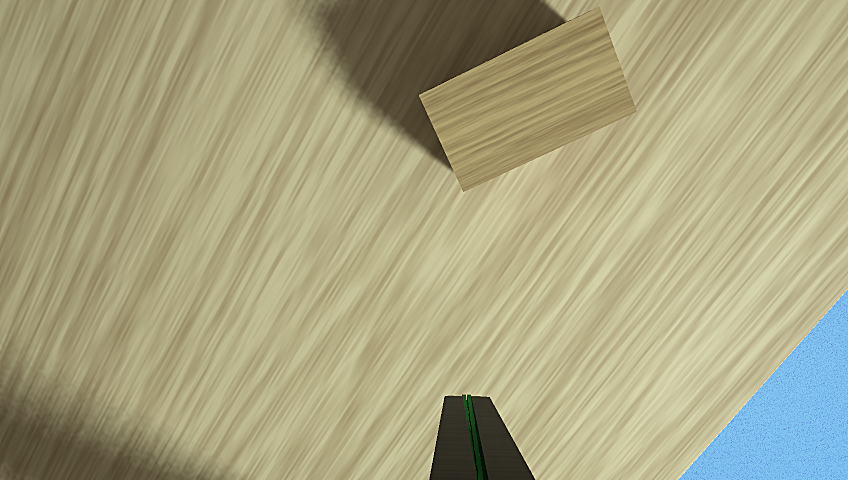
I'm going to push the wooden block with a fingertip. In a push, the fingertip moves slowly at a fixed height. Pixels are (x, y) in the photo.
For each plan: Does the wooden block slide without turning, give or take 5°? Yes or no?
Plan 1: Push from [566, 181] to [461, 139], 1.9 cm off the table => No
